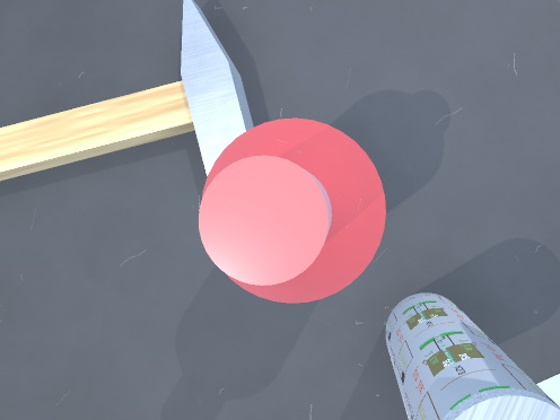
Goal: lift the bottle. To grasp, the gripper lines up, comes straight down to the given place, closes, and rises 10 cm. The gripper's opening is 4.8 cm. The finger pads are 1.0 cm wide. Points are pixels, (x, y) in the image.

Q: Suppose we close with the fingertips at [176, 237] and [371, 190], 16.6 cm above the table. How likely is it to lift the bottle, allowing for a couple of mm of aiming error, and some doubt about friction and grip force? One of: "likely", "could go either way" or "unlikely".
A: likely
